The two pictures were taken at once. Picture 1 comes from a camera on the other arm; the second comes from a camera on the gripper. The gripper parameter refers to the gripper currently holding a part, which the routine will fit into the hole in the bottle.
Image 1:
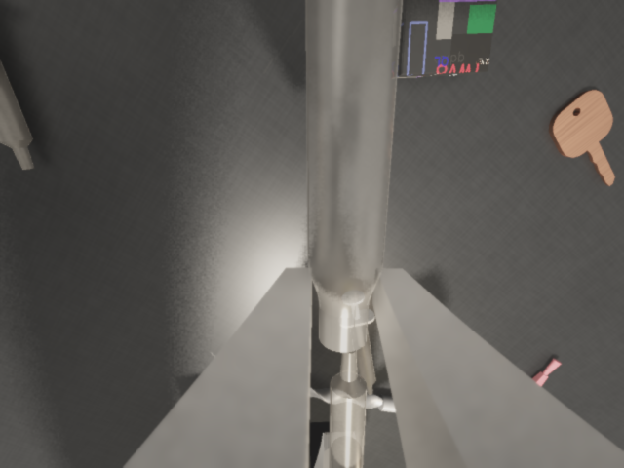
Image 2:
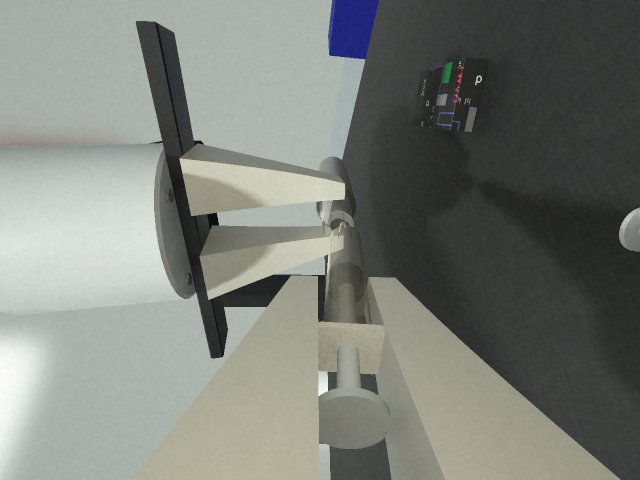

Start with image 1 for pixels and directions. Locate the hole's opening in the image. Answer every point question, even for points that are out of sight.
(342, 336)
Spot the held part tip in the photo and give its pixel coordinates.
(349, 349)
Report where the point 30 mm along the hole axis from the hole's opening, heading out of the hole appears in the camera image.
(339, 421)
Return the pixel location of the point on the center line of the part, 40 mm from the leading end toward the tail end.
(346, 458)
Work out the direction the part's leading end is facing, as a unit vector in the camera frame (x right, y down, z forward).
[0.01, -0.97, -0.24]
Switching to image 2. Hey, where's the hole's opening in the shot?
(338, 225)
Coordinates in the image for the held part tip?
(344, 226)
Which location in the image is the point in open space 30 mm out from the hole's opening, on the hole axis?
(341, 262)
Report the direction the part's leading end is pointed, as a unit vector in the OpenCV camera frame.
[0.03, -0.43, 0.90]
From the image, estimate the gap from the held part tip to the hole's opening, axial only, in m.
0.0059 m
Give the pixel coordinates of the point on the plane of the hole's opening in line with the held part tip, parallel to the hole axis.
(343, 220)
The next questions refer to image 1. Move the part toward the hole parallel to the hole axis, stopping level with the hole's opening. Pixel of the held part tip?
(350, 331)
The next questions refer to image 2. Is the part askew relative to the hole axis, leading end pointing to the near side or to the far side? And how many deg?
far side, 1°
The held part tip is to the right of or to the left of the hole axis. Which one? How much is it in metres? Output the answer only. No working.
right, 0.0026 m
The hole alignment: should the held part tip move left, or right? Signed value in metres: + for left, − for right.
0.0026
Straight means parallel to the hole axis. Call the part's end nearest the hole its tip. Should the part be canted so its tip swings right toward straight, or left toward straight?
Left
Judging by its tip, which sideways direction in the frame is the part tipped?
Right
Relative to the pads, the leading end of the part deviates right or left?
right
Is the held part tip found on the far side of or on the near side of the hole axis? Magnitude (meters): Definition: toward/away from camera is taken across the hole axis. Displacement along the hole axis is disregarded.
near side, 0.0020 m
